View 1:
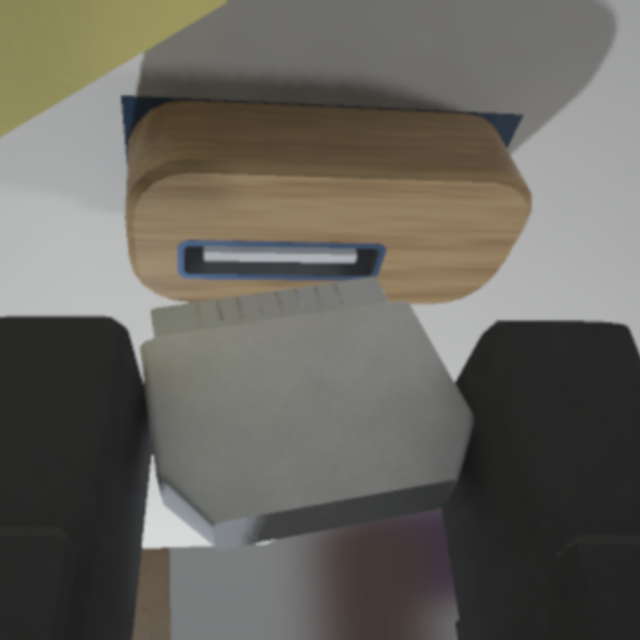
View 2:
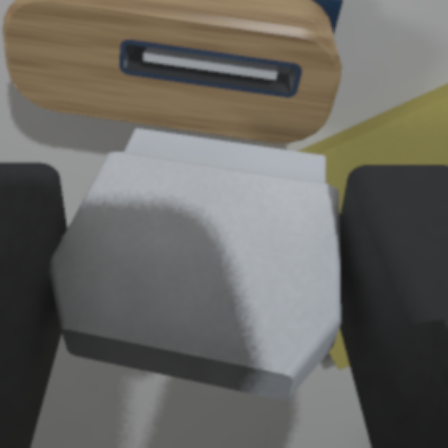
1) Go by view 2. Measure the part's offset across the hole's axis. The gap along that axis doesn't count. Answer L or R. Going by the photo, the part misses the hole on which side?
R
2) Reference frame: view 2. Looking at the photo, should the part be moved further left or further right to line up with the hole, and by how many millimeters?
Further left, 4.4 mm
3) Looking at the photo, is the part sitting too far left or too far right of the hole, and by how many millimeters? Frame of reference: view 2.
Too far right, 4.4 mm
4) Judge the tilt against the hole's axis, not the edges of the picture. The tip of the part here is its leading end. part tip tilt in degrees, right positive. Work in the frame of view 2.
6
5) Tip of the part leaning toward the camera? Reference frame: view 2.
Yes
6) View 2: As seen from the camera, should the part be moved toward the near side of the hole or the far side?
near
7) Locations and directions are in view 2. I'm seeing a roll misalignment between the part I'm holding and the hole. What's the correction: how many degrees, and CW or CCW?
5° CW
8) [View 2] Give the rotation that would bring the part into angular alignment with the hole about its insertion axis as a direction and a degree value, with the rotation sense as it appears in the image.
clockwise 5 deg
